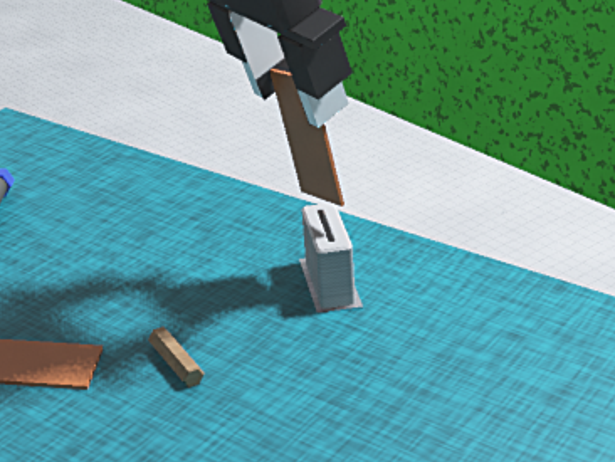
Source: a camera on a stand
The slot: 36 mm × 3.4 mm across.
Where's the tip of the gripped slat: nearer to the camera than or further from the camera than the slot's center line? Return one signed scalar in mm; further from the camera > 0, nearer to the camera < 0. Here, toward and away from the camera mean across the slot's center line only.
5
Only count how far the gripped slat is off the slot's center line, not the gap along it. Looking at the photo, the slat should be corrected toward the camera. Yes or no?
Yes
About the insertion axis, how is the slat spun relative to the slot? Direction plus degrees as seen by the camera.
CCW 29°
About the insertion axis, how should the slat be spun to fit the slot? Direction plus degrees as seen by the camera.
CW 29°
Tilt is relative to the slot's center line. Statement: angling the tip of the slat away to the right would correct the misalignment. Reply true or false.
false
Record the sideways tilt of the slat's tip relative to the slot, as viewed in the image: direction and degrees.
Right, 9°
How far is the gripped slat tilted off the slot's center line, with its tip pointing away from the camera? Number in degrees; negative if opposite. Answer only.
-2
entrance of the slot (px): [325, 224]
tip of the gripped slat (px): [322, 198]
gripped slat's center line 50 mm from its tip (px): [301, 114]
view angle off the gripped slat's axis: 64°
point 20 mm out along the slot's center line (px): [323, 191]
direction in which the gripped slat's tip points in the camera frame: [0.25, 0.88, 0.39]
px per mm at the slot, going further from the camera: 0.9
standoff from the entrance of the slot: 13 mm
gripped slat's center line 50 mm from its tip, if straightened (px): [316, 113]
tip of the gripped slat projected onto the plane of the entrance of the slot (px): [324, 220]
